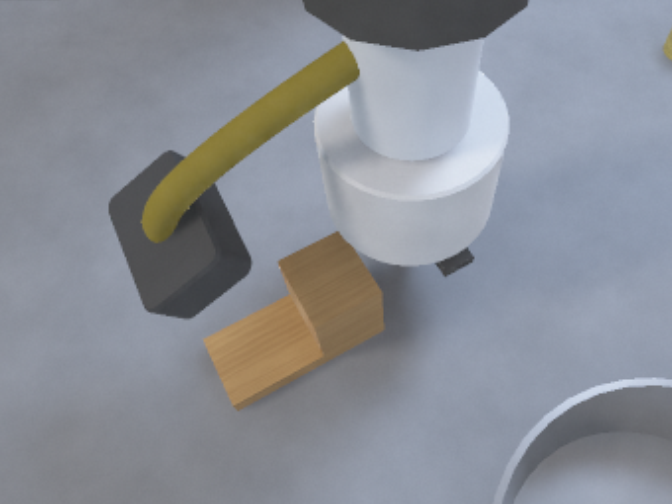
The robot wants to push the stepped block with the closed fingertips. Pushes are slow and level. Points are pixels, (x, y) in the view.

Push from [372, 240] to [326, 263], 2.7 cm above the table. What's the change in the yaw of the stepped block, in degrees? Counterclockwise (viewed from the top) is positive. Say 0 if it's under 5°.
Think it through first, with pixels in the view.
In the view, it goes mostly left.
The center of mass is at [317, 310]. Projected to the push's height, it's at [316, 306].
The push's line passes above the center of mass.
Pushing left, above the center of mass, turns it counterclockwise.
Answer: 9
